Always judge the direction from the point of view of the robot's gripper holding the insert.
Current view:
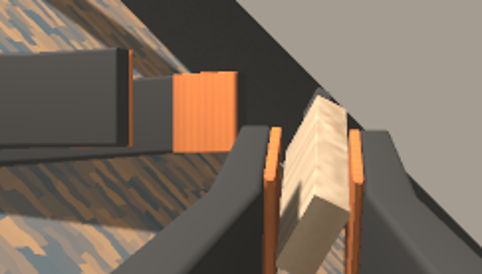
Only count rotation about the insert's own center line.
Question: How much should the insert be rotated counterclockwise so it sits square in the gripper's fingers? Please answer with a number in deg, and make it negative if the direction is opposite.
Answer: +26
